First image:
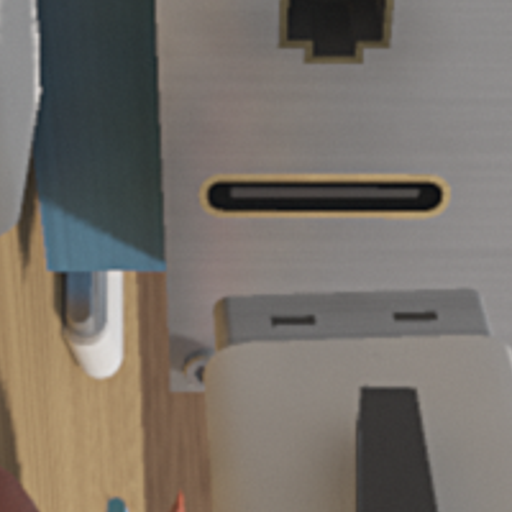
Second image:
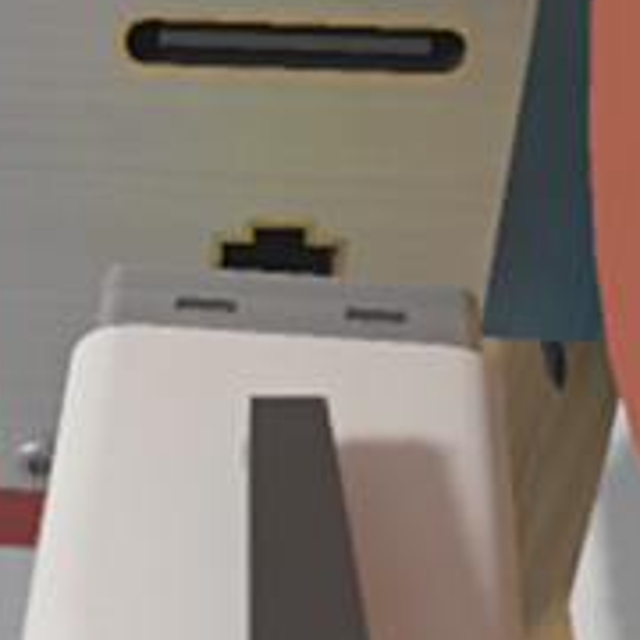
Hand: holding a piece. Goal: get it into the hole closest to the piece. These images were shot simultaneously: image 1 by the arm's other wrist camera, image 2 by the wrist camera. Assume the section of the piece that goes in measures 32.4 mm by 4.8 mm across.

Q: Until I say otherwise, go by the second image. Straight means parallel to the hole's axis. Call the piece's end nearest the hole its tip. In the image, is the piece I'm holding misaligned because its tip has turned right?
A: Yes
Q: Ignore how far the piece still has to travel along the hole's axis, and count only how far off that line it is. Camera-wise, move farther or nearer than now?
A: Nearer
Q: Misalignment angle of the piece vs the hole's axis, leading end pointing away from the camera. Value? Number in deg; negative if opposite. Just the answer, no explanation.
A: 1
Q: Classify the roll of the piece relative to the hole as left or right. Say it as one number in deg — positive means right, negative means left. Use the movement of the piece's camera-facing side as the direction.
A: 0
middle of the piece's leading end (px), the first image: [348, 306]
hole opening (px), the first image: [325, 196]
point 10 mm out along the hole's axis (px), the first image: [329, 239]
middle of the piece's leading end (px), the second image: [290, 295]
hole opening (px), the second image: [295, 46]
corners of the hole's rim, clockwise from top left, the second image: [126, 17], [468, 28], [461, 76], [126, 64]
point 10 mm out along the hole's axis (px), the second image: [297, 104]
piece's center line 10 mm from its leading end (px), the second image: [286, 369]
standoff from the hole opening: 31 mm
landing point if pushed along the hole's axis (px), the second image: [284, 97]
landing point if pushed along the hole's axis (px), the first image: [332, 160]
